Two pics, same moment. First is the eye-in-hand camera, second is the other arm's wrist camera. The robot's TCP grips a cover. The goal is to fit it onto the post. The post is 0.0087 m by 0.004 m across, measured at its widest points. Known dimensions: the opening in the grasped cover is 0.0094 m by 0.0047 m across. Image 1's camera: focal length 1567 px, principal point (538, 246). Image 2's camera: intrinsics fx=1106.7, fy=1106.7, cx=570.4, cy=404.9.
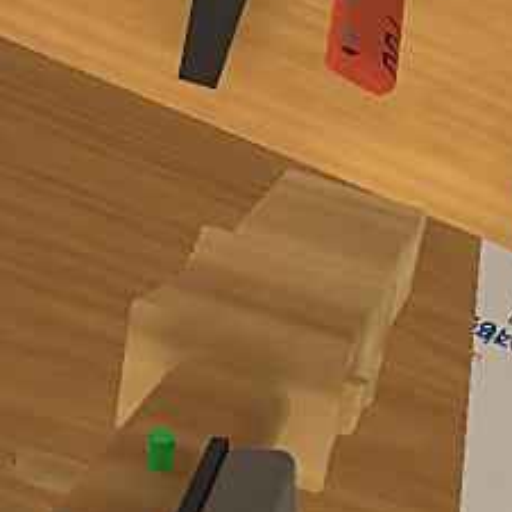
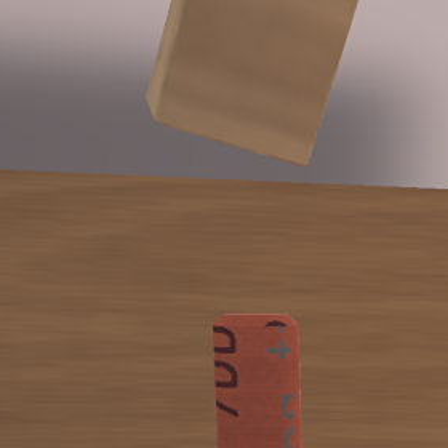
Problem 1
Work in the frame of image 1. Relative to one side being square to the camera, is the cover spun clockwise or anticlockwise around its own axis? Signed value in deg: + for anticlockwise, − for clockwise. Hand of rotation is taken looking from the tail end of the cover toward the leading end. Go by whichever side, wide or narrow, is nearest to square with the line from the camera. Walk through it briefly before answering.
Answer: Across its leading end, its midline runs from (279, 211) to (418, 254)
Square to the camera, that would run from (288, 189) to (408, 276)
So it's rolled about 22° anticlockwise
Answer: 22

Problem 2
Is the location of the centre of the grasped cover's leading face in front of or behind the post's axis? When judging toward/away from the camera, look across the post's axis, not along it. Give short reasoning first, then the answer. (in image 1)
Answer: Image 1: leading end at (348, 233), post at (359, 76)
Image 2: leading end at (225, 134), post at (255, 314)
Let g be the gap along the axis, d the offset away from image 1's camera, and s the offset to the right in image 1
s ≈ 1.0 mm
In image 1 it looks 16.3 mm out along the axis: 0.64 g + 0.77 d = 16.3
In image 2 it looks 18.7 mm out along the axis: 1.0 g + 0.08 d - 0.02 s = 18.7
Solving: g = 18.2 mm, d = 6.0 mm
Answer: Behind

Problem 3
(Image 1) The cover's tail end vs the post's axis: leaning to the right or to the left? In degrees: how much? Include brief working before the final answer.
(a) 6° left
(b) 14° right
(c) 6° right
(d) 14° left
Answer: Leading end at (348, 233)
30 mm back along its center line: (247, 371)
If it were straight, that would be at (319, 464)
The difference has a component of 81.9 px to the left
At about 11.21 px/mm, that's 81.9 / 11.21 = 7.3 mm
Its tail end leans asin(7.3 / 30) = 14° that way, so its leading end points to the right
Answer: d

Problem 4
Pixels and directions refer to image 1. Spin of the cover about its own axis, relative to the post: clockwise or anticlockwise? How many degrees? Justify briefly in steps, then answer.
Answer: Across its leading end, its midline runs from (279, 211) to (418, 254)
Matched to the post, that would run from (292, 184) to (404, 280)
So it's rolled about 27° anticlockwise
Answer: 27° anticlockwise

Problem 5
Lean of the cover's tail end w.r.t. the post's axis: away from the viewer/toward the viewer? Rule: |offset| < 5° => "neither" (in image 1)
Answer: Toward
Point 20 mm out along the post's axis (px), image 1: (342, 202)
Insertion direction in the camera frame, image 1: [0.01, -0.71, 0.70]
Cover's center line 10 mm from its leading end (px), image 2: (252, 39)
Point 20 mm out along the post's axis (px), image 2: (247, 113)
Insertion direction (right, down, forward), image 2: [-0.01, 0.99, 0.16]
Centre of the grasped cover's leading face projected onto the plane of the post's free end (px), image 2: (232, 310)
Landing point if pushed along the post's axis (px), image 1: (363, 118)

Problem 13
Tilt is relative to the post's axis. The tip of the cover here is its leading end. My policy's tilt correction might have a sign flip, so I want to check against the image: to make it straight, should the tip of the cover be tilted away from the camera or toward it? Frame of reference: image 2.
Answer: The tip should be tilted toward the camera.
